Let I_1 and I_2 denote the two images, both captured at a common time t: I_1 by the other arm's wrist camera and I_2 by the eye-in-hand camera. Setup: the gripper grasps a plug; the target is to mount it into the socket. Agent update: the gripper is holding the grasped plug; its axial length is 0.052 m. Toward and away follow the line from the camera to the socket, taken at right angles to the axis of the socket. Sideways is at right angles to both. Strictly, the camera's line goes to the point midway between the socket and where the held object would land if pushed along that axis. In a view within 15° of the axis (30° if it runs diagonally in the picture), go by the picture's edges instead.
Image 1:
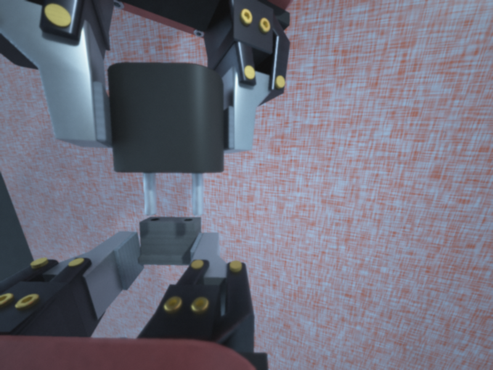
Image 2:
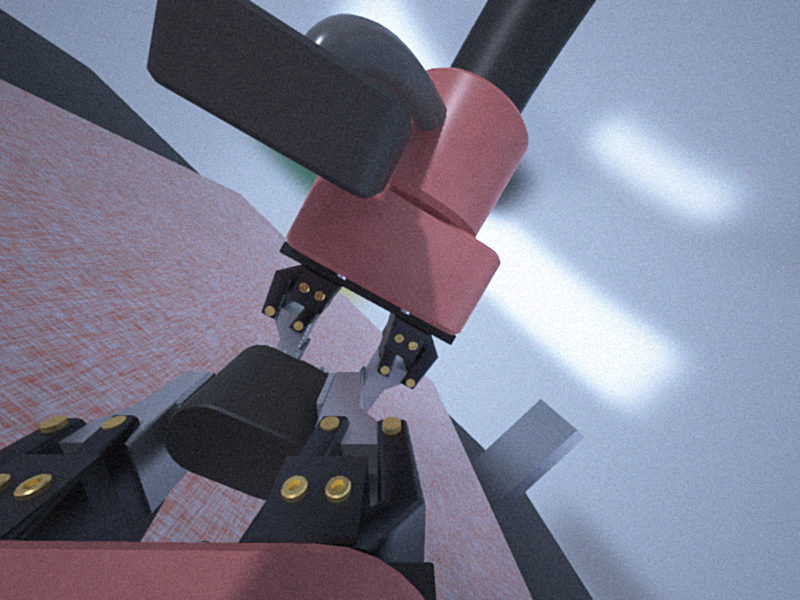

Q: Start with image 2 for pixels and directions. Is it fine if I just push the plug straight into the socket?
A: No. Shift the plug 13.7 mm to the right and 29.3 mm further from the camera. Then slide it straight in.
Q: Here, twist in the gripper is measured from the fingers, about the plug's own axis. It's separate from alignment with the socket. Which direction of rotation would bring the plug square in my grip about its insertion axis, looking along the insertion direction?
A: Counterclockwise
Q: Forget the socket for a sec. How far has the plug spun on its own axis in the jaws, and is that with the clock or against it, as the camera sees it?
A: 29 degrees with the clock
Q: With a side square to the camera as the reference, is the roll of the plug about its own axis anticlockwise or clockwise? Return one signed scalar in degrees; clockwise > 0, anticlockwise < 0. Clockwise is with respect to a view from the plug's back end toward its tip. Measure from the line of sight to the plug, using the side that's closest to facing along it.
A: -6
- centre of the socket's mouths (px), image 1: (171, 219)
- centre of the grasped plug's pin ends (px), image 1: (174, 214)
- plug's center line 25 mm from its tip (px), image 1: (172, 151)
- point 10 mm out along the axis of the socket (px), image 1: (171, 202)
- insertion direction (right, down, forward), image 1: [-0.01, 1.00, 0.10]
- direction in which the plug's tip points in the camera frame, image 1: [-0.01, 0.99, 0.10]
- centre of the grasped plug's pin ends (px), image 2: (301, 360)
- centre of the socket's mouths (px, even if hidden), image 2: (310, 407)
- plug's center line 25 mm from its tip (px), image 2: (278, 395)
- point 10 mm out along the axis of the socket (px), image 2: (303, 421)
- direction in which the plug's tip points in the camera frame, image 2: [0.01, -0.30, 0.95]
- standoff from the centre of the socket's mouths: 10.8 mm
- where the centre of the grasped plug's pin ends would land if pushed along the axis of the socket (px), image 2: (308, 349)
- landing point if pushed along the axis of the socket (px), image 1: (175, 240)
